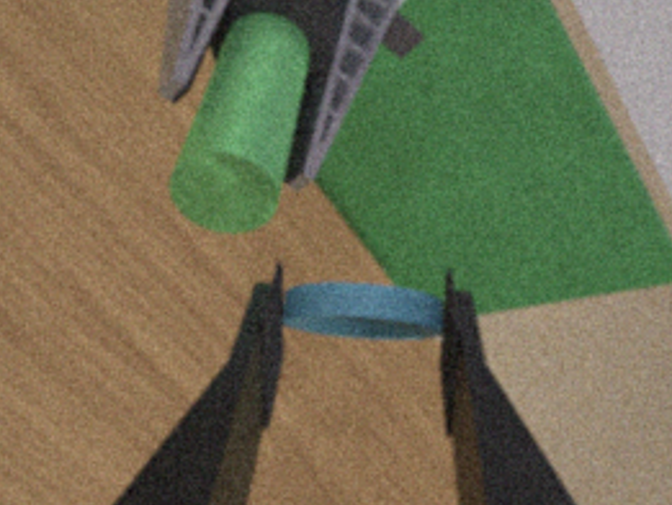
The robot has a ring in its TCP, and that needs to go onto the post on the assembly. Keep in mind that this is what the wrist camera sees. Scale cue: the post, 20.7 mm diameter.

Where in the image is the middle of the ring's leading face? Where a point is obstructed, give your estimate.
(363, 298)
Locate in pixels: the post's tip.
(223, 194)
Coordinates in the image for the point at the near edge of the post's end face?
(227, 152)
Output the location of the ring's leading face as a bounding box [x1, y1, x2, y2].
[285, 282, 443, 311]
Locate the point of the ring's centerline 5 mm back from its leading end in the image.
(362, 325)
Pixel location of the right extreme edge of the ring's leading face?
(441, 305)
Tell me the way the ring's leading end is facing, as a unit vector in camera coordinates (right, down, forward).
[0.07, -0.92, 0.37]
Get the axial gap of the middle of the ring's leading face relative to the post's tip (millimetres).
11.3 mm
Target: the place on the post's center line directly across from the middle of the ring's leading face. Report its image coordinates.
(211, 237)
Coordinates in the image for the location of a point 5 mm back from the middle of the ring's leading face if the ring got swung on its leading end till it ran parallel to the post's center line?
(362, 319)
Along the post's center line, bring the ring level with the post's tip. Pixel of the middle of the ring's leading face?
(366, 254)
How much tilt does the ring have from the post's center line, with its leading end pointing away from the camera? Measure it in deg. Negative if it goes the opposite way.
-30.4
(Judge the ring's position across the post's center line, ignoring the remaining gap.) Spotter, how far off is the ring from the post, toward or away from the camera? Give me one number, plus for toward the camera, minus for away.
-9.5 mm
